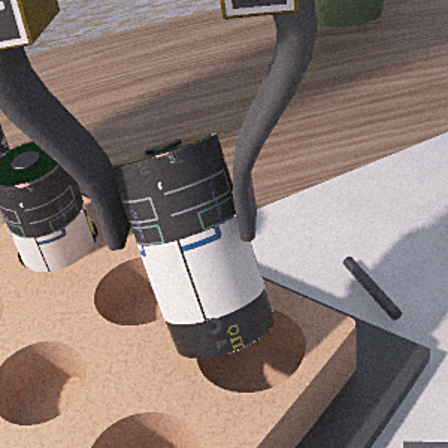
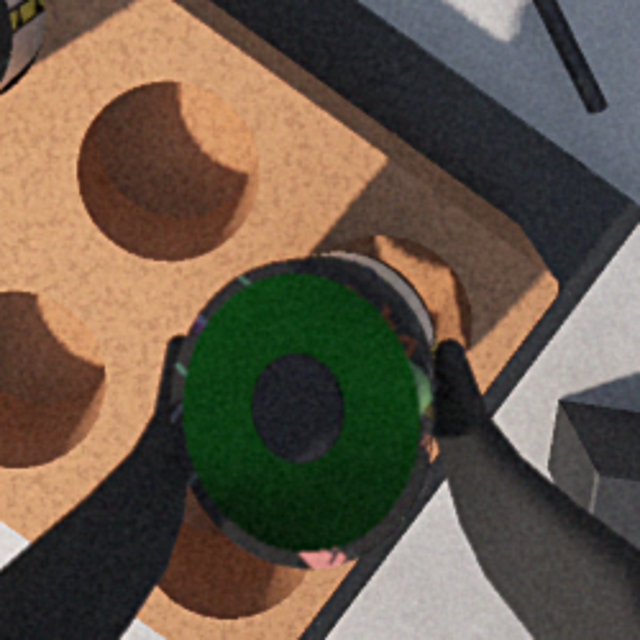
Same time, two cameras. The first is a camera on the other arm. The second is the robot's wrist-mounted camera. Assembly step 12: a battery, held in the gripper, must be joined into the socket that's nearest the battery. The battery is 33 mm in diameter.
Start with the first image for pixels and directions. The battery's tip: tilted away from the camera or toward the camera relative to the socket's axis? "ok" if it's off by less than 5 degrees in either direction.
Toward
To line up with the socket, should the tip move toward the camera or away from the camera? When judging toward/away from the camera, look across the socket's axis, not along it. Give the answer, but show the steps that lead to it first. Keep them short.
The first image: tip at (225, 333), socket at (250, 348)
The second image: tip at (349, 347), socket at (381, 325)
Let g be the gap along the axis, d the offset away from the first image's camera, and s the offset to the right in the first image
s ≈ -6.8 mm
In the first image it looks 6.1 mm out along the axis: 0.64 g + 0.76 d + 0.02 s = 6.1
In the second image it looks 2.3 mm out along the axis: 0.5 g - 0.86 d + 0.02 s = 2.3
Solving: g = 7.8 mm, d = 1.7 mm
Final answer: Toward
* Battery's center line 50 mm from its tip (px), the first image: (174, 183)
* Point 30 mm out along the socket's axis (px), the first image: (237, 282)
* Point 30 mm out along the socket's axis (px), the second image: (406, 428)
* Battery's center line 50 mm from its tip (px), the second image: (310, 390)
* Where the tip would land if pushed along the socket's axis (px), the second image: (345, 324)
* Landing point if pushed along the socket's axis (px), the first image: (229, 348)
